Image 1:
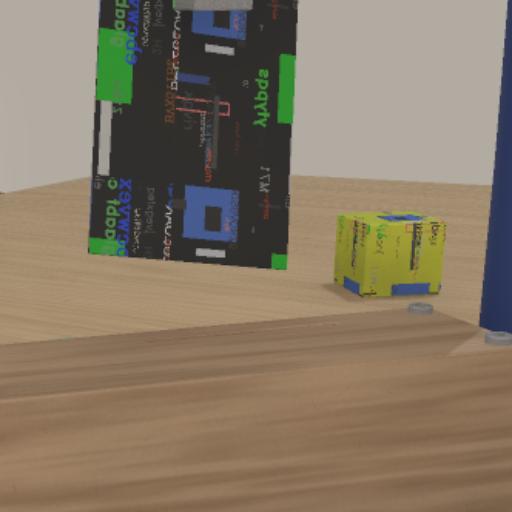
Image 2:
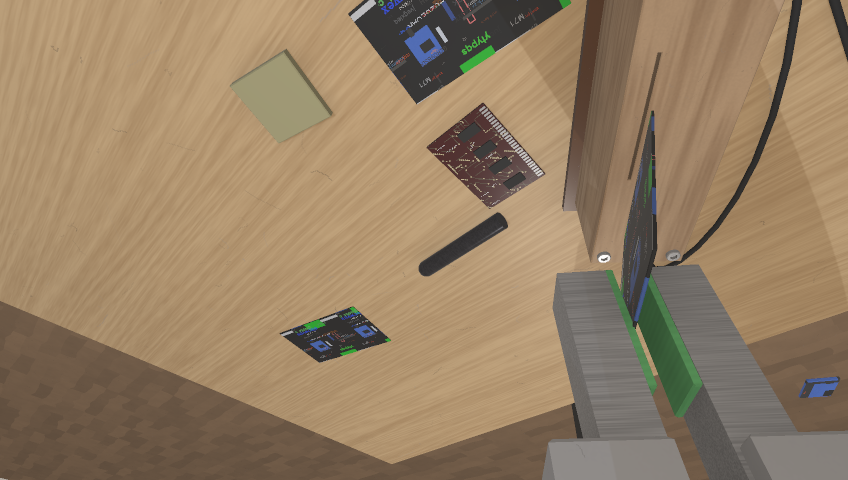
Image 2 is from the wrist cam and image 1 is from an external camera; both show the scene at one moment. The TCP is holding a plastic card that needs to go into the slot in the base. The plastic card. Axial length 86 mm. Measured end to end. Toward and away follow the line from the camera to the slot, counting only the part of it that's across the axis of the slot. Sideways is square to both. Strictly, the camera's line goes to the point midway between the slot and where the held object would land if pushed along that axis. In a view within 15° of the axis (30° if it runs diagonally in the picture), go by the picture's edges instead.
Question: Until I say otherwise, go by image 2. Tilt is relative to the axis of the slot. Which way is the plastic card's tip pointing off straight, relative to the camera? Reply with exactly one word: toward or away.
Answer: away
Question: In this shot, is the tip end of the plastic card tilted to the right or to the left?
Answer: It's tilted to the right.
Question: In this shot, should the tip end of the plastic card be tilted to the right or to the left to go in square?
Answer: It should be tilted to the left.
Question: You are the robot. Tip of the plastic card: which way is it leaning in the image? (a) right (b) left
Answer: a
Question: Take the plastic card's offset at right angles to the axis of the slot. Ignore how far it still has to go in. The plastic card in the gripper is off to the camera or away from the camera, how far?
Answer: Away from the camera, 9.7 mm.
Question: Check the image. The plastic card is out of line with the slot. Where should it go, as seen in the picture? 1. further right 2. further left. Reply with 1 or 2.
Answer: 1
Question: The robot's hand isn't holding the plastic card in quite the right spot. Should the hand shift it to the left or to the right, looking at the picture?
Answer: It should shift it to the right.
